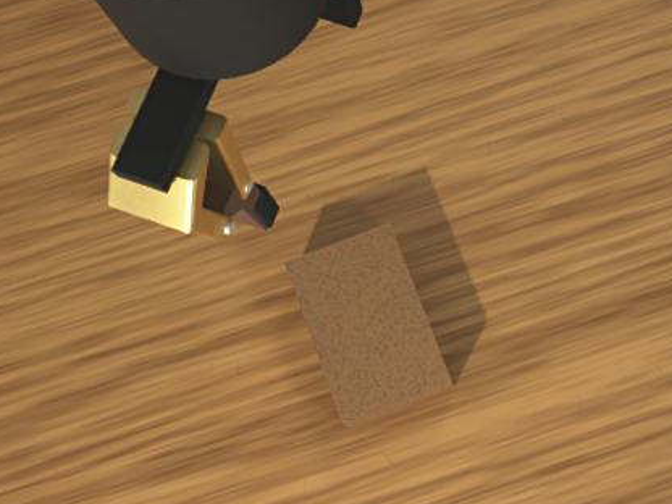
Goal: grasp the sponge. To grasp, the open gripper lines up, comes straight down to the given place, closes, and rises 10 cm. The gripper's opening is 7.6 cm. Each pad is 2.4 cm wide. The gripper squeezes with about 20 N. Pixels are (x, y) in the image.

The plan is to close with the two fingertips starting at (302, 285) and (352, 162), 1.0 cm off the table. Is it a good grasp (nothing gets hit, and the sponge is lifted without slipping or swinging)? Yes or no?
No
